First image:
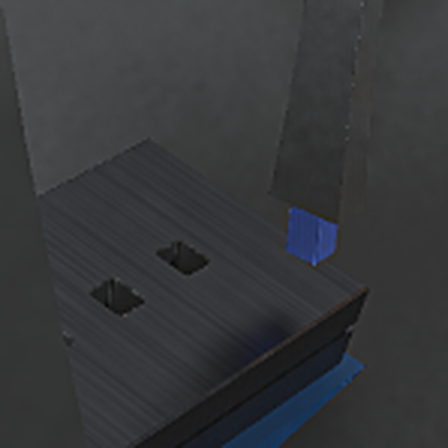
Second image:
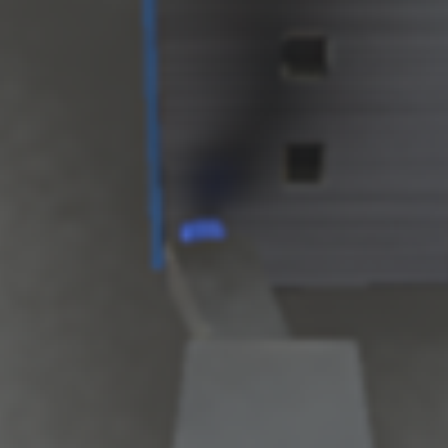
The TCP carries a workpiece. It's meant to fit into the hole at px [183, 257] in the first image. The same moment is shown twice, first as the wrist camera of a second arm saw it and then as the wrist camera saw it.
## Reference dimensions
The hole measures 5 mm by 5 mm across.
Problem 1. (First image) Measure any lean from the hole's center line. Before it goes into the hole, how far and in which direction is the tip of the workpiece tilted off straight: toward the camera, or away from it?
5° toward the camera
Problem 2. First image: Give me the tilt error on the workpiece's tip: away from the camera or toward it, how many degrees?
Toward the camera, 5°
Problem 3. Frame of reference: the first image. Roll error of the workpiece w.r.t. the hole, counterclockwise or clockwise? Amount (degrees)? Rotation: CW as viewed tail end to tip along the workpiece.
Unclear from this view: probably between 26° clockwise and 4° counterclockwise. A closer look or another angle would help.
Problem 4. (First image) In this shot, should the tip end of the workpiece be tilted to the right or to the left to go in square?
It should be tilted to the left.
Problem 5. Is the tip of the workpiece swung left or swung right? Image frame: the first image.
It's swung right.
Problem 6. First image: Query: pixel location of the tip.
[309, 251]
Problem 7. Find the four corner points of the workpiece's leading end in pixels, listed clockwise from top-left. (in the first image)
[284, 251], [304, 238], [335, 252], [314, 265]
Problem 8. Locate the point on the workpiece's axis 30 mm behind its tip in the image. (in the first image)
[340, 27]
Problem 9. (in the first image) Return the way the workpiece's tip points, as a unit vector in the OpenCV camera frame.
[-0.05, 0.91, 0.40]
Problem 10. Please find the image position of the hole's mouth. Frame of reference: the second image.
[304, 163]
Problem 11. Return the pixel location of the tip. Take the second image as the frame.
[200, 239]
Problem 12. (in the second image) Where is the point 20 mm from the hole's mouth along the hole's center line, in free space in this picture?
[309, 224]
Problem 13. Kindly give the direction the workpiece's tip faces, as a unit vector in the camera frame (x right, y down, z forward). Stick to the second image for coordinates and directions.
[-0.22, -0.38, 0.90]
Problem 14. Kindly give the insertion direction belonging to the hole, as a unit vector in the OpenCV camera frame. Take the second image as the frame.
[-0.03, -0.39, 0.92]
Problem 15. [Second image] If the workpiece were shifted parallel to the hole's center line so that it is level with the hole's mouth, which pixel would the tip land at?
[203, 220]
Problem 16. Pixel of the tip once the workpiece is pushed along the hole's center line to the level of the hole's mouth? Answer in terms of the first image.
[295, 291]
